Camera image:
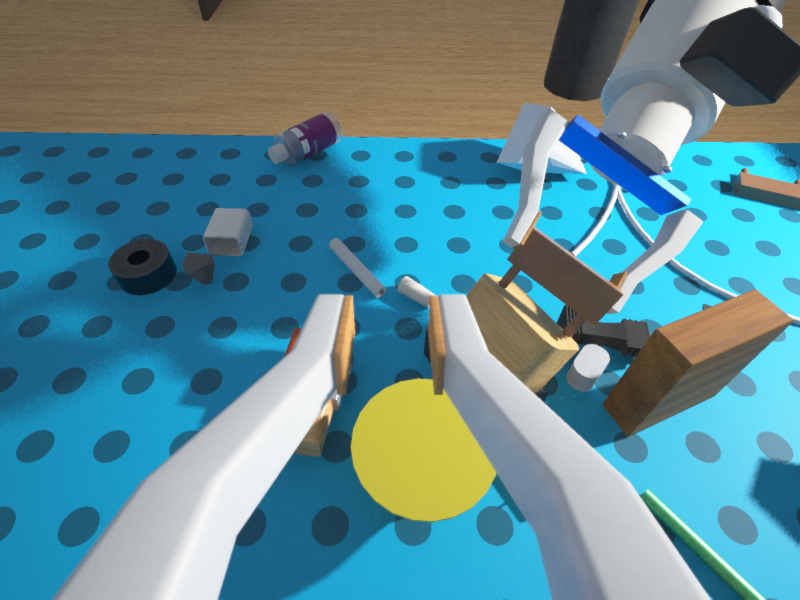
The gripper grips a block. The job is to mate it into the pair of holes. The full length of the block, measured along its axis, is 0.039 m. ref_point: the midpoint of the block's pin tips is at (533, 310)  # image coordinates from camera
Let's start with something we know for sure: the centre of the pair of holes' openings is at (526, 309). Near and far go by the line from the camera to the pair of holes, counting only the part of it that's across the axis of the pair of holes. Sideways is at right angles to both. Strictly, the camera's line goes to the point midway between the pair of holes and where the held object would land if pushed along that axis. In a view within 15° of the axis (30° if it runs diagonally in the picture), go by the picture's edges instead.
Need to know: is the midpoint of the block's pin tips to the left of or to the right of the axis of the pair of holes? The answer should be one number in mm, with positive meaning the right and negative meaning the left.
3.5
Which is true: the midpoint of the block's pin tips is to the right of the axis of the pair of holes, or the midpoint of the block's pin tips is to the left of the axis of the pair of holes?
Right
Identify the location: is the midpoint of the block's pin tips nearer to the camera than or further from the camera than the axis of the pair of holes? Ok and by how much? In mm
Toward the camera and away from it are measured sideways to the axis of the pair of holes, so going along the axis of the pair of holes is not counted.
Hard to tell from this view: somewhere between 3.0 mm nearer and 7.0 mm further. A closer look or another angle would help.
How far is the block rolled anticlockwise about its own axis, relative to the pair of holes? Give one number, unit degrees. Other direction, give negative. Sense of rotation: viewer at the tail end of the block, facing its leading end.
26.6
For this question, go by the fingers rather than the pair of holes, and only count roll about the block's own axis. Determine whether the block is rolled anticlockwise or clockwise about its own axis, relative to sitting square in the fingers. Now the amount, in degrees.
16.9° clockwise
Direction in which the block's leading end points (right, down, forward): [-0.53, 0.76, 0.38]
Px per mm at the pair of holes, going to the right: 1.7
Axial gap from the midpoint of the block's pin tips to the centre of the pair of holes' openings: 1.1 mm
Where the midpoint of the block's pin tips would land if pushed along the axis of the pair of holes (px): (532, 311)
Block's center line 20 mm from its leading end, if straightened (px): (555, 284)
